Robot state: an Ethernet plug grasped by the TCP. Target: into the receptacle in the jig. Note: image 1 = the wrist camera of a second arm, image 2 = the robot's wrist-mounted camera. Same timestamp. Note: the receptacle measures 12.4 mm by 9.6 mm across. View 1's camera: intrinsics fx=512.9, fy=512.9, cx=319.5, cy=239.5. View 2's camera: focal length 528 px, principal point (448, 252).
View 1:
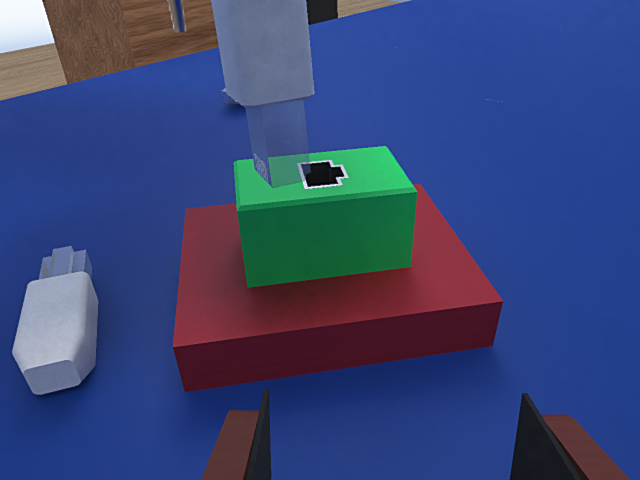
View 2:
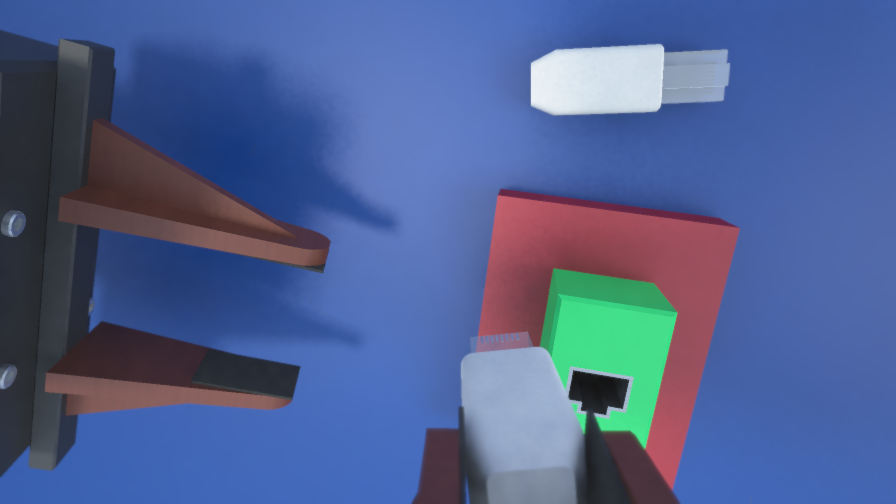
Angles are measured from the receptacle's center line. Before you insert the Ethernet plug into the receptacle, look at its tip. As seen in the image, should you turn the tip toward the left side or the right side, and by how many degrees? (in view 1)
The left side, 3.0 degrees

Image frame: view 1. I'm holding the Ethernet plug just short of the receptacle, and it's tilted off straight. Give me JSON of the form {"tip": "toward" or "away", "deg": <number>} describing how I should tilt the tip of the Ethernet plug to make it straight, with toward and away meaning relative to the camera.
{"tip": "away", "deg": 7.0}

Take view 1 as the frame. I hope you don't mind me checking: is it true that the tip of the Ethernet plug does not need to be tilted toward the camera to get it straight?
Yes

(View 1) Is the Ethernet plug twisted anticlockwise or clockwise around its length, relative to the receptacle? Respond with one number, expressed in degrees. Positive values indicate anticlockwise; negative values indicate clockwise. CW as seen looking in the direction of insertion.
13.0

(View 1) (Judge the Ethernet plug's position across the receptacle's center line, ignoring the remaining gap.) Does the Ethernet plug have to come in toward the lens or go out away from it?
out

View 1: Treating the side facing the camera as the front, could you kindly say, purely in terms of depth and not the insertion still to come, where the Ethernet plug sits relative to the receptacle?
In front of it
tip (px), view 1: (279, 175)
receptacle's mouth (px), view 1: (318, 173)
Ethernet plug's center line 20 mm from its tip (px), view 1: (265, 67)
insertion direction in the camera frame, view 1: [0.03, 0.83, 0.56]
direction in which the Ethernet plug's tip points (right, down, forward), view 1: [0.09, 0.88, 0.46]
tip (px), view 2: (500, 349)
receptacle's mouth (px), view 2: (598, 389)
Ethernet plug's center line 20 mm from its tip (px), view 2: (510, 396)
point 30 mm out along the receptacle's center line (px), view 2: (620, 474)
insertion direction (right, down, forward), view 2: [0.14, -0.23, 0.96]
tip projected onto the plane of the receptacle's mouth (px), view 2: (502, 326)
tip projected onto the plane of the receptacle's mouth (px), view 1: (283, 229)

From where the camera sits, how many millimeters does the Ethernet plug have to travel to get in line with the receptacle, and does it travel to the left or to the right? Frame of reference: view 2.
19.6 mm, to the right

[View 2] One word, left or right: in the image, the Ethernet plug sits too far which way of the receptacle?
left
